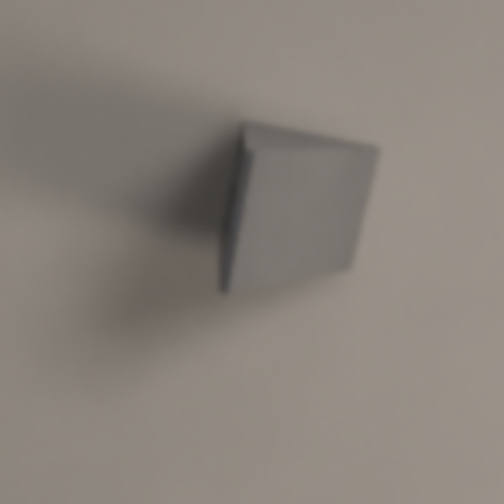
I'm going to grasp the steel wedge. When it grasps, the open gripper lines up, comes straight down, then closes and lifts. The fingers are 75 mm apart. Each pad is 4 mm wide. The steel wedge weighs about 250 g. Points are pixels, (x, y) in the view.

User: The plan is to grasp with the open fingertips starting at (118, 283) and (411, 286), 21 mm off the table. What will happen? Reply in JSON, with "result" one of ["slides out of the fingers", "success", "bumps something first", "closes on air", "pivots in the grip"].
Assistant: {"result": "slides out of the fingers"}
